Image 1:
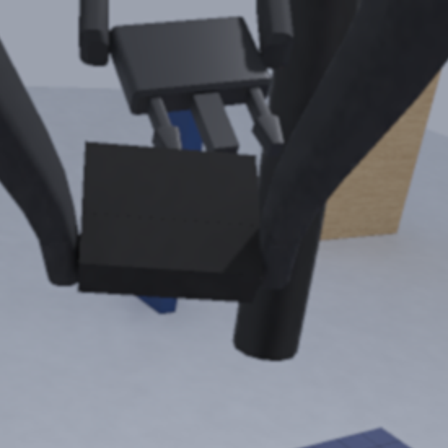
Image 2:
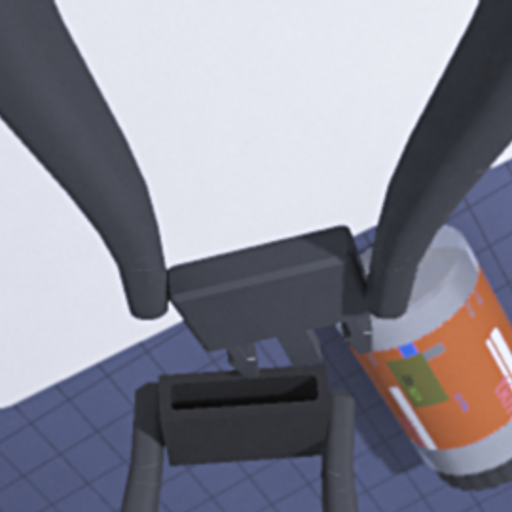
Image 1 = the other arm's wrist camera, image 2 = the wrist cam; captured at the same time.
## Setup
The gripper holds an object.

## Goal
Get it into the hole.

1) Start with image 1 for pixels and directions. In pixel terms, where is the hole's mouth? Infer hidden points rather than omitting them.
(168, 164)
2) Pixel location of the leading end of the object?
(226, 155)
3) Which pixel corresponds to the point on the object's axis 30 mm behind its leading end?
(185, 56)
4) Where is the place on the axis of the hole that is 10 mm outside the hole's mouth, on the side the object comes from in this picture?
(168, 126)
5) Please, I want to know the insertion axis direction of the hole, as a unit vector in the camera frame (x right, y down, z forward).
[0.01, 0.90, -0.43]
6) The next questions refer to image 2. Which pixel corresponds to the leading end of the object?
(307, 355)
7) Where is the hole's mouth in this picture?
(244, 392)
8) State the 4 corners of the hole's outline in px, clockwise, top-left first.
(169, 384), (316, 374), (319, 400), (170, 410)
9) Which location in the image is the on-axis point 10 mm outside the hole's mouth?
(244, 372)
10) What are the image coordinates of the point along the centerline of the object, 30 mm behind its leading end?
(268, 284)
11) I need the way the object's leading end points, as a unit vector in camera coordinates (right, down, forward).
[0.26, 0.32, 0.91]
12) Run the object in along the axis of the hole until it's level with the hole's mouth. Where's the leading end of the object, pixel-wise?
(305, 369)
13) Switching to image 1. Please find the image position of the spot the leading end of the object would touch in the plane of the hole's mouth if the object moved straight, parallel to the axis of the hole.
(227, 182)
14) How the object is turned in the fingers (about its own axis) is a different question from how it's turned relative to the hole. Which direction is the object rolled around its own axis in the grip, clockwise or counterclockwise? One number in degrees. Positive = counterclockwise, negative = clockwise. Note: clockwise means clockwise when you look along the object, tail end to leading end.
6
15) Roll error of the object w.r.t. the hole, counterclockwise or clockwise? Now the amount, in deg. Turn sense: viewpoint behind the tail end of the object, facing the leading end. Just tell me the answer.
counterclockwise, 2 degrees
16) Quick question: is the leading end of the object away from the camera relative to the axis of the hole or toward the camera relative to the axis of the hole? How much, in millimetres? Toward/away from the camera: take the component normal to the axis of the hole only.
away, 6 mm
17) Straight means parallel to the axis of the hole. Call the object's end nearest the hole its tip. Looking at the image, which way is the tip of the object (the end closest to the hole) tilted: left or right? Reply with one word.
right
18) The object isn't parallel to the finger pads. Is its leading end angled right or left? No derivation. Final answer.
right
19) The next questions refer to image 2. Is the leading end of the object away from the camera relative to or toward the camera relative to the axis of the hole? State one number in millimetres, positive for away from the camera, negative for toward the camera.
6
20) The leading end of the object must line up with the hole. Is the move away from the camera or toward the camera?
toward
